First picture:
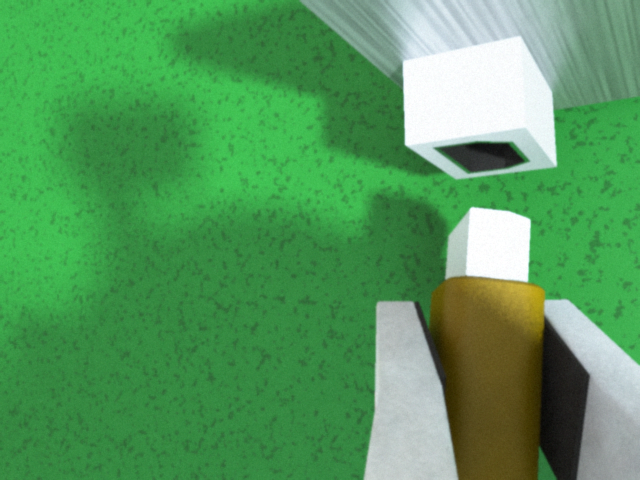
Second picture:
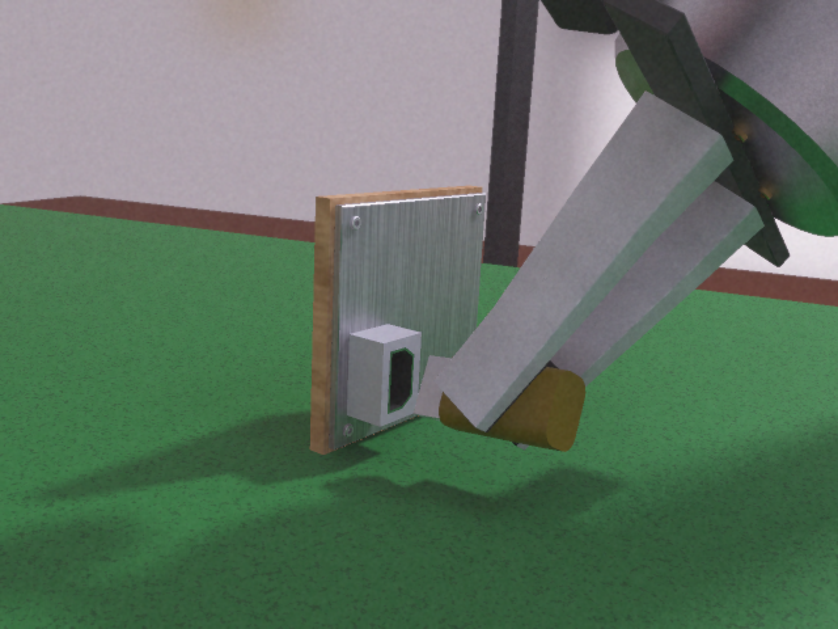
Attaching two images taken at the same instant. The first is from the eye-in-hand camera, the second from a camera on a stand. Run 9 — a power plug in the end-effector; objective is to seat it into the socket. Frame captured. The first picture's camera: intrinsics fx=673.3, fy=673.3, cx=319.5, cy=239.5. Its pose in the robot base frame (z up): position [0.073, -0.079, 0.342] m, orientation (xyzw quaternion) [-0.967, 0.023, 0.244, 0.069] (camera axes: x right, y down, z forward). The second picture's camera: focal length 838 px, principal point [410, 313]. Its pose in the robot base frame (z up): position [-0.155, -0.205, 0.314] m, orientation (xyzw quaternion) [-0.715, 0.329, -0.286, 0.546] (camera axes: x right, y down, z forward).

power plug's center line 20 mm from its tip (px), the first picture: [481, 342]
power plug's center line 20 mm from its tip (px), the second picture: [481, 397]
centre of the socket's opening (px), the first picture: [486, 156]
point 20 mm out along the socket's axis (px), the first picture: [491, 272]
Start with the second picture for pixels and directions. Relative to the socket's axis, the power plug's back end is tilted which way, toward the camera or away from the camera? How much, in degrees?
7° toward
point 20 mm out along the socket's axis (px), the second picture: [452, 394]
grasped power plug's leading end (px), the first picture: [488, 225]
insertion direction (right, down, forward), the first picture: [-0.01, -0.99, 0.15]
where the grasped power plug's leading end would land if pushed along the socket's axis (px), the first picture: [485, 157]
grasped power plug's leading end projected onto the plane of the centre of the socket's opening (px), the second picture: [400, 379]
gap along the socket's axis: 0.0119 m
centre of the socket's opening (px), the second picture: [401, 379]
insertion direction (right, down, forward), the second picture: [-0.78, -0.19, 0.59]
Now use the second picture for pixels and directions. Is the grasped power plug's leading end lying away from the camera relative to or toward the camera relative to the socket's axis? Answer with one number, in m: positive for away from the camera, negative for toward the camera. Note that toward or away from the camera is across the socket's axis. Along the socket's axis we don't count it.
-0.0001
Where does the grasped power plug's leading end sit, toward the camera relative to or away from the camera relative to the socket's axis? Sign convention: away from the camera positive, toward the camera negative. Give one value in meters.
-0.0001
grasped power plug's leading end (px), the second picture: [430, 388]
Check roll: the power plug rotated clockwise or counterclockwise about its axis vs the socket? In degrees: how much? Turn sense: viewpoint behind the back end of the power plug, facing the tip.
28° clockwise
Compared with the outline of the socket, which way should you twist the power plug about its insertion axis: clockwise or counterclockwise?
Twist it counterclockwise.
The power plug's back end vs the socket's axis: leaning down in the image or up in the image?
up
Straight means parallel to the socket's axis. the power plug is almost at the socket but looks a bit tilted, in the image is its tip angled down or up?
its tip is angled down.
